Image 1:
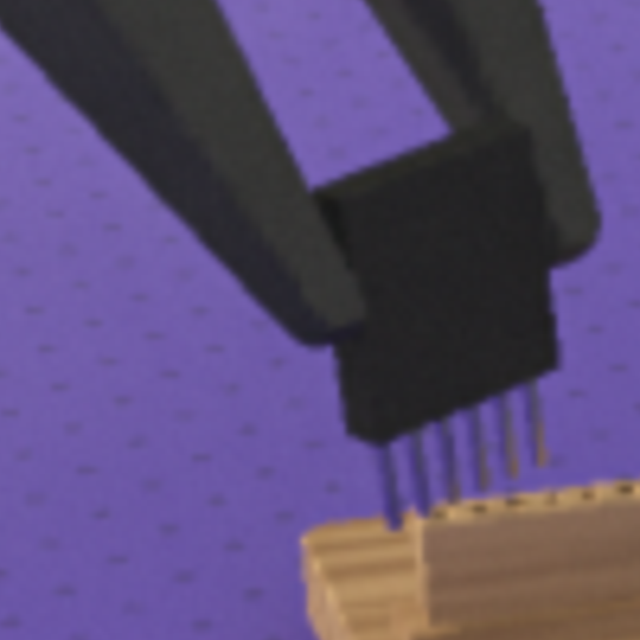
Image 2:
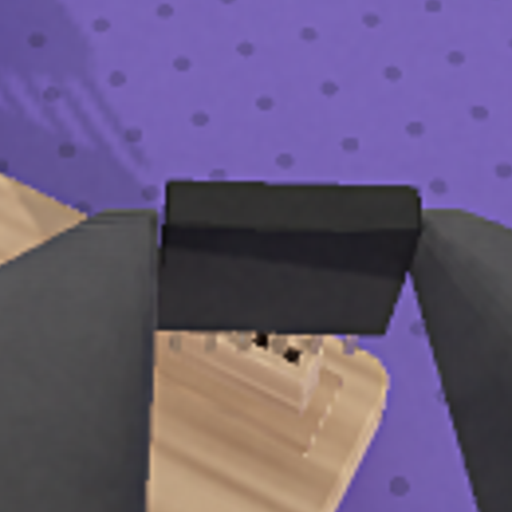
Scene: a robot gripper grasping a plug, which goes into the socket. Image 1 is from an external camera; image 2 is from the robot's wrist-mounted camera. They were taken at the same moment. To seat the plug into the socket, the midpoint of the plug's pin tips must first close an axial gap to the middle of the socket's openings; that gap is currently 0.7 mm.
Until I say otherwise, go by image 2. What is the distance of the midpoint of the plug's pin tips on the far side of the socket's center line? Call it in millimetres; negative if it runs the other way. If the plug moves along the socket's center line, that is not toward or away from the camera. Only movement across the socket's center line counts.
-3.6
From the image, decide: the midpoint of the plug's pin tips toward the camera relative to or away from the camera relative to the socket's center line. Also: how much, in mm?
toward, 3.6 mm
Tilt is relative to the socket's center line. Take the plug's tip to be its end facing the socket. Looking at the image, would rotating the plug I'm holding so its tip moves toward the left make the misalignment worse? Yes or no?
Yes
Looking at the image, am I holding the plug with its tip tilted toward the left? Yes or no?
Yes
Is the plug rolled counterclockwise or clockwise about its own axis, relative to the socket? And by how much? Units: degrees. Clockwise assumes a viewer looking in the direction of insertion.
counterclockwise, 28°
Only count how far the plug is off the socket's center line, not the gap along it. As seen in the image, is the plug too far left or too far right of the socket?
Too far right
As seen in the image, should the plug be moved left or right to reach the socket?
Left
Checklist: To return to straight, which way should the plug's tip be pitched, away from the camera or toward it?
The tip should be pitched 2° toward the camera.
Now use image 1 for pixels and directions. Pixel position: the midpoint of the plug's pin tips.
(468, 496)
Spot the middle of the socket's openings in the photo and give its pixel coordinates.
(534, 500)
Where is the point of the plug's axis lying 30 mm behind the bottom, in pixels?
(425, 185)
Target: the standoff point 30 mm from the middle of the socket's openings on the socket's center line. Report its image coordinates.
(517, 188)
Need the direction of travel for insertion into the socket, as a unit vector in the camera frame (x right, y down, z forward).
[0.00, 0.86, 0.51]
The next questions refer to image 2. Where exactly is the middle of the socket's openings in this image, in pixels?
(215, 315)
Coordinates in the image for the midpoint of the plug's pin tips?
(261, 348)
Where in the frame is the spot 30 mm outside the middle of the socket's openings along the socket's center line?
(219, 170)
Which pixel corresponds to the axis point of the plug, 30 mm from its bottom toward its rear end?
(291, 219)
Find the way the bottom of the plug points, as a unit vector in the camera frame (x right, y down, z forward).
[-0.06, 0.55, 0.83]
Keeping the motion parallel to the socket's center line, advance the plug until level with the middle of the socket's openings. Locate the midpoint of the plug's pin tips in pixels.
(261, 351)
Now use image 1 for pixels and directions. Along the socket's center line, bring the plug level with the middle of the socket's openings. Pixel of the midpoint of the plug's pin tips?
(468, 503)
